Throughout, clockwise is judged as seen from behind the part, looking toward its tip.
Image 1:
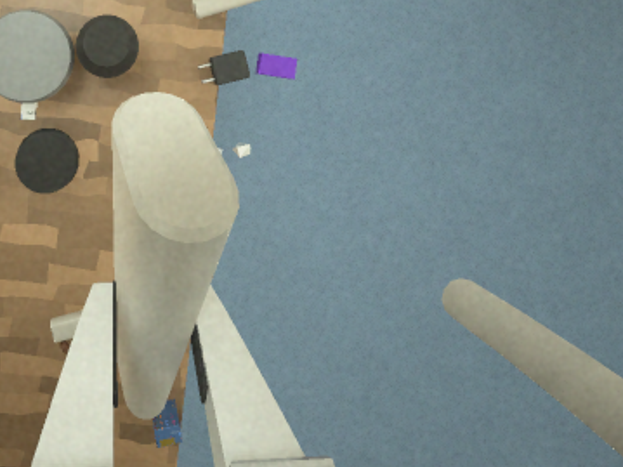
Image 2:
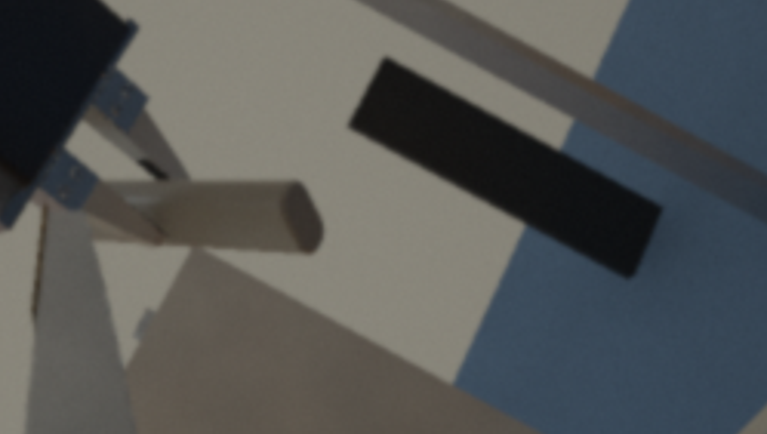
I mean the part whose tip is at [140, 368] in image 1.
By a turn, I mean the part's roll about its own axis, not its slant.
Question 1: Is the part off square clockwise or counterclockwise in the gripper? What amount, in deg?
12° counterclockwise
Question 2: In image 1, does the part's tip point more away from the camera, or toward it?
Away
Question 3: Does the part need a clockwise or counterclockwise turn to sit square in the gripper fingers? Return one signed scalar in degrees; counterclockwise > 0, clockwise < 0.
-12
